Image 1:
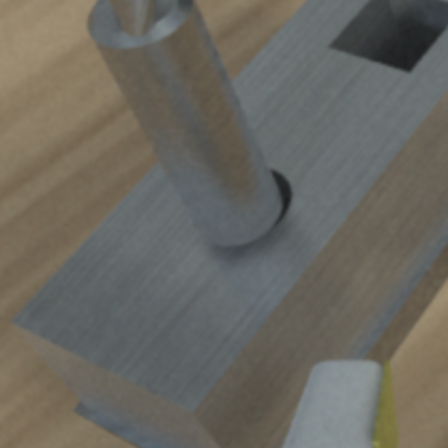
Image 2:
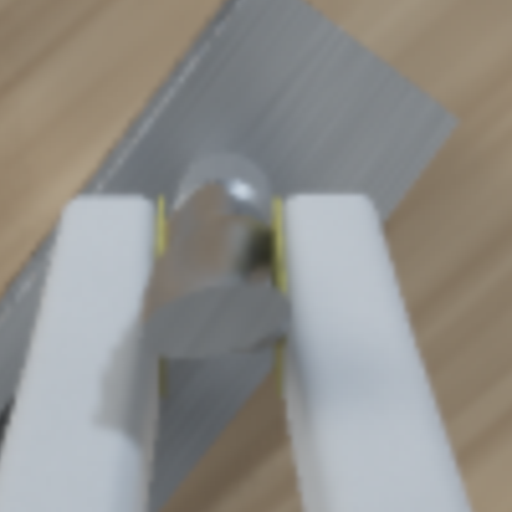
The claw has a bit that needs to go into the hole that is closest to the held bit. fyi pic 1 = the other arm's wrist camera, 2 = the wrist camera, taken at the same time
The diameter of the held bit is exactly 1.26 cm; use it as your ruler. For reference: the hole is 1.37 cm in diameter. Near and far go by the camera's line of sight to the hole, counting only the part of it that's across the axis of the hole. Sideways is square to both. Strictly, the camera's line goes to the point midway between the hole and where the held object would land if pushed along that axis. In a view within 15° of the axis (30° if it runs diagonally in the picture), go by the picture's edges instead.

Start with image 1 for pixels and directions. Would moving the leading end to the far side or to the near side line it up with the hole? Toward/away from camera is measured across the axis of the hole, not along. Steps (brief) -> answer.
Leading end at [241, 216], hole at [245, 203]
Gap along the axis ≈ 0.6 mm
Pushed straight in, it lands at [242, 219]
Its miss has a component of 12.6 px to the near side
Scale that way ≈ 5.02 px/mm
Offset = 12.6 / 5.02 = 2.5 mm
Final answer: Far side
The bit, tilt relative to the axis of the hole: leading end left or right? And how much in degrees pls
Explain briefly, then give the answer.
Leading end at [241, 216]
30 mm back along its center line: [164, 60]
If it were straight, that would be at [155, 61]
The difference has a component of 8.5 px right
At about 8.45 px/mm, that's 8.5 / 8.45 = 1.0 mm
Its tail end leans asin(1.0 / 30) = 2° that way, so its leading end points left
Final answer: Left, 2°
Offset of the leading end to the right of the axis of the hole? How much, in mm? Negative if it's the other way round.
-1.4
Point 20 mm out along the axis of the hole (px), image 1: [192, 105]
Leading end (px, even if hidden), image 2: [225, 197]
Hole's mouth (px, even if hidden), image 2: [222, 217]
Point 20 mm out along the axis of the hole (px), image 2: [226, 238]
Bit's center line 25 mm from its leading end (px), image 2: [223, 220]
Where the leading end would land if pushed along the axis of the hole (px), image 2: [224, 196]
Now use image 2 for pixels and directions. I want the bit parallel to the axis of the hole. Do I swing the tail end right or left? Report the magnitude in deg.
Right, 2°
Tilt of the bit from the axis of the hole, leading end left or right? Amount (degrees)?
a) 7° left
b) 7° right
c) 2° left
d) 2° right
d
